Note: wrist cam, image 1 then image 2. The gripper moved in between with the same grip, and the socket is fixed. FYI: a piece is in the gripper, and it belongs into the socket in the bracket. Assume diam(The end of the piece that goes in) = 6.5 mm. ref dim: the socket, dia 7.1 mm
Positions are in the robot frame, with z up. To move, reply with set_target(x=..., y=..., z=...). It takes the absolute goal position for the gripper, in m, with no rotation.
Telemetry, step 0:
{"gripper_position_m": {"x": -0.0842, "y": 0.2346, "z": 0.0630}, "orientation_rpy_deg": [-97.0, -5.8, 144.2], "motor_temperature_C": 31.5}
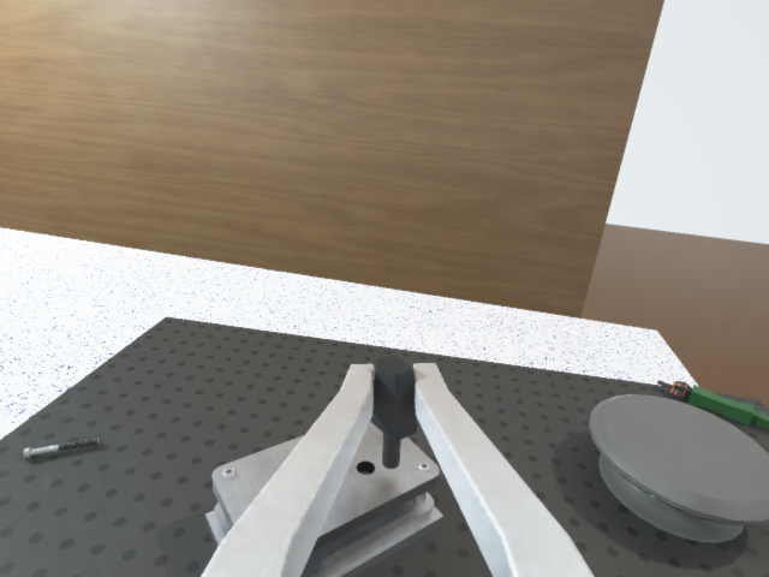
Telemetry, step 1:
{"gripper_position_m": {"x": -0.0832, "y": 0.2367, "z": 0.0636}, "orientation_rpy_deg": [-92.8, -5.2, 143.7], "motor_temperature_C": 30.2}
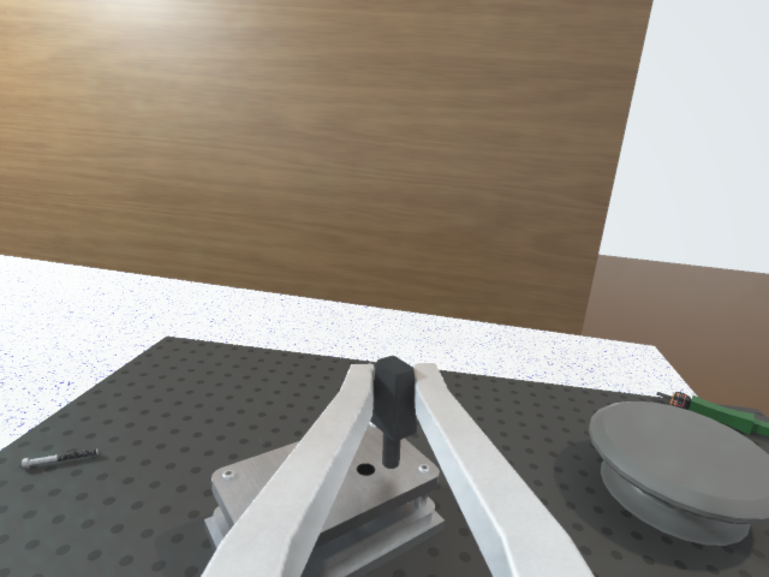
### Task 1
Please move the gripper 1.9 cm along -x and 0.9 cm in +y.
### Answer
set_target(x=-0.1022, y=0.2457, z=0.0636)
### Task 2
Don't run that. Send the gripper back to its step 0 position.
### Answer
set_target(x=-0.0842, y=0.2346, z=0.0630)
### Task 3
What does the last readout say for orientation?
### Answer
[-92.8, -5.2, 143.7]
